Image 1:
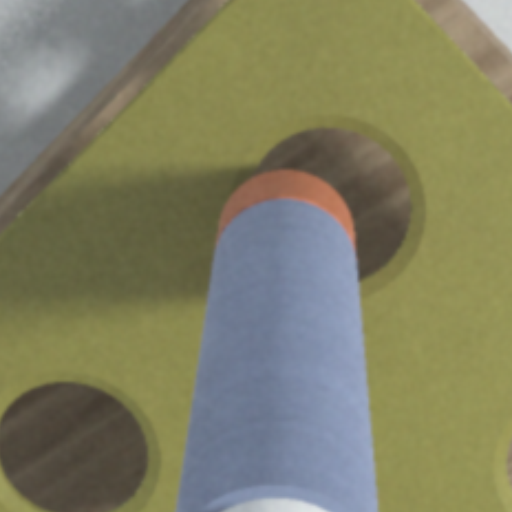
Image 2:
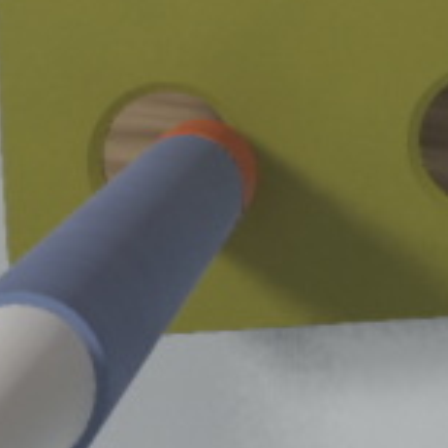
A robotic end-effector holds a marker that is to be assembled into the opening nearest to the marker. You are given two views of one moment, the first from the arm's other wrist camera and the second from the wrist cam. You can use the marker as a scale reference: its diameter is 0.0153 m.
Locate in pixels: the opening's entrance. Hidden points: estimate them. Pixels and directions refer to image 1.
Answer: [328, 211]
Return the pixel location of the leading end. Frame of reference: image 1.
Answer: [286, 231]
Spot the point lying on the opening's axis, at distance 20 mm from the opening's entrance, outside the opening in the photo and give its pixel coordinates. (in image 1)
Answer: [320, 265]
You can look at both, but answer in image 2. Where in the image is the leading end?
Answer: [202, 174]
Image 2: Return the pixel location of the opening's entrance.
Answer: [166, 161]
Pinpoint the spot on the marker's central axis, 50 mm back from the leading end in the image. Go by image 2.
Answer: [91, 301]
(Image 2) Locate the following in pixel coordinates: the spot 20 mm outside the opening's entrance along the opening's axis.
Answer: [126, 214]
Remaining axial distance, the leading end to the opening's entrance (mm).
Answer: 1 mm
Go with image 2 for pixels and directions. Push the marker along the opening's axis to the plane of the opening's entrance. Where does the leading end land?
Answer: [203, 172]
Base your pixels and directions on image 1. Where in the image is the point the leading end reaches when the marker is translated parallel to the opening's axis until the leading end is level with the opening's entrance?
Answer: [286, 229]
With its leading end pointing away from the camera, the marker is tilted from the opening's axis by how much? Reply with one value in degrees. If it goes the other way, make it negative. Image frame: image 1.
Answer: -3
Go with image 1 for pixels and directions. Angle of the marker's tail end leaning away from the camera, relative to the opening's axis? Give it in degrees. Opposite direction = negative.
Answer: 3
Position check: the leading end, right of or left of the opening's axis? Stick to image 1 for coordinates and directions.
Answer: Left
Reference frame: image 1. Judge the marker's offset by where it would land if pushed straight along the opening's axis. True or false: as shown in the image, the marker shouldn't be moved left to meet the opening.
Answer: True
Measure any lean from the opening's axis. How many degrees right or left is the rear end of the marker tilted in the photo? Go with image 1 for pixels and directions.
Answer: 4° right.
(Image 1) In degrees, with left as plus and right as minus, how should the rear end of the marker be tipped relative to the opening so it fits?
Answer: +4°
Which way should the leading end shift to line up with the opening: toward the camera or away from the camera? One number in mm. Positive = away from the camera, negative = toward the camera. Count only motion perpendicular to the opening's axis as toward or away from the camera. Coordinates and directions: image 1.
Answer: -3
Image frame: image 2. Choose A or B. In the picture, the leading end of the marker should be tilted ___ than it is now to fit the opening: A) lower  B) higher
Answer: B
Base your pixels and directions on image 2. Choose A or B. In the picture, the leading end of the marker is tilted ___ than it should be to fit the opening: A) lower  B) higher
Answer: A
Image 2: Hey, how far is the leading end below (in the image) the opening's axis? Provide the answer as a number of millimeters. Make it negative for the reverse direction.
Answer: 1
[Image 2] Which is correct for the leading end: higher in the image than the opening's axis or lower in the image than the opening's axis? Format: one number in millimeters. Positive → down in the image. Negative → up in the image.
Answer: 1
